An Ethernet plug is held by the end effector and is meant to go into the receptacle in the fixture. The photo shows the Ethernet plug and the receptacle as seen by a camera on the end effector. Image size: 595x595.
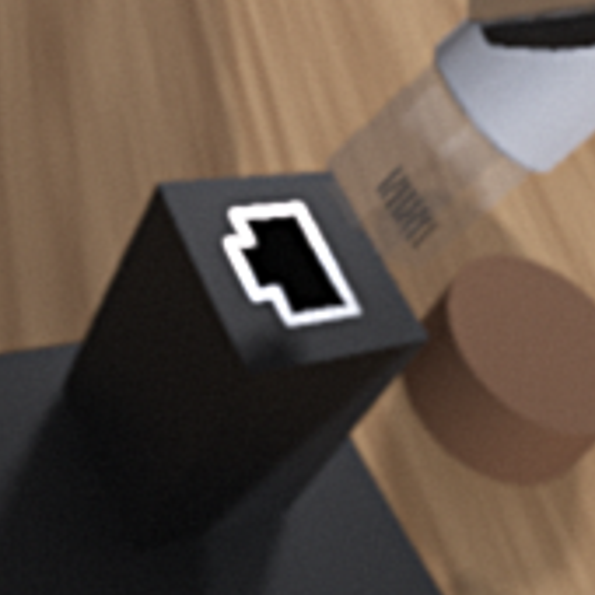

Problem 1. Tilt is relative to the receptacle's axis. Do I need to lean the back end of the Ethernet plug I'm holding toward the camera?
Yes.
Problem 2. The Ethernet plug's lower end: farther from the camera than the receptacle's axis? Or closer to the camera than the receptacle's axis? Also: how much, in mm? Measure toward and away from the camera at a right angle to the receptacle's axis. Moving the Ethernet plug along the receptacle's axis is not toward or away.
0 mm
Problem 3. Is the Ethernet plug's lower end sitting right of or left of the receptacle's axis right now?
Right
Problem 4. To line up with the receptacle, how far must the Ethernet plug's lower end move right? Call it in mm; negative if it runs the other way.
-4
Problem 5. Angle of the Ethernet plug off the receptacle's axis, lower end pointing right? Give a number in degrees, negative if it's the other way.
-12
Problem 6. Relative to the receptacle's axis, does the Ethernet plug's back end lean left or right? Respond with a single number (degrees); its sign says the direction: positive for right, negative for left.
+12
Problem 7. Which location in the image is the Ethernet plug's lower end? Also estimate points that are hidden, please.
(370, 217)
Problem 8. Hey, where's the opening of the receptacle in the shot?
(294, 262)
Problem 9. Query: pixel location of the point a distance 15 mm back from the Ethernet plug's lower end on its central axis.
(487, 112)
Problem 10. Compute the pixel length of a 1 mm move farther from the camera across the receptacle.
6.9
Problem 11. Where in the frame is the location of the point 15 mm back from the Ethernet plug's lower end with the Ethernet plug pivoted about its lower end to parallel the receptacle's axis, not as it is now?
(449, 105)
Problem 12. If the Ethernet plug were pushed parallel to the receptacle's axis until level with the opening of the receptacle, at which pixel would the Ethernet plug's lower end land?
(322, 285)
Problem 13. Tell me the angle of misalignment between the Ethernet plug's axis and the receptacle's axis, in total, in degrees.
21
